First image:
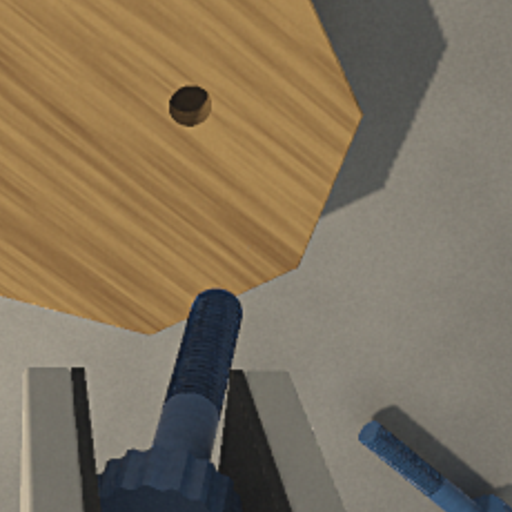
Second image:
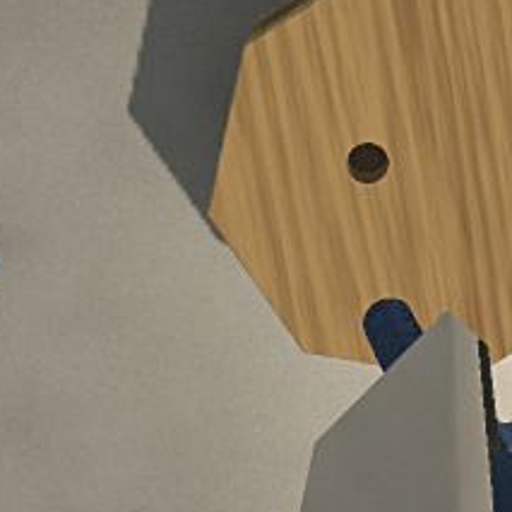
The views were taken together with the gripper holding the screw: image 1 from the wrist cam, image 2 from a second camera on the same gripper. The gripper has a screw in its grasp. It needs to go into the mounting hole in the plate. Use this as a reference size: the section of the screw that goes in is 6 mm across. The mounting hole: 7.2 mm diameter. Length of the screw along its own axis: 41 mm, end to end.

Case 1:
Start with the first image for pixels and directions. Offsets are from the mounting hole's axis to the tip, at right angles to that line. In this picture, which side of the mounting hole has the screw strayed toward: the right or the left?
It has strayed toward the left.

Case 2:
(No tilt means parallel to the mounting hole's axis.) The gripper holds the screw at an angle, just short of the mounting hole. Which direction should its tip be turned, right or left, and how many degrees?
Left, 12 degrees

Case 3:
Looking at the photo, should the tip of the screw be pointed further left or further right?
It should be pointed further left.

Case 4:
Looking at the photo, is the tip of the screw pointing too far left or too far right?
It's pointing too far right.
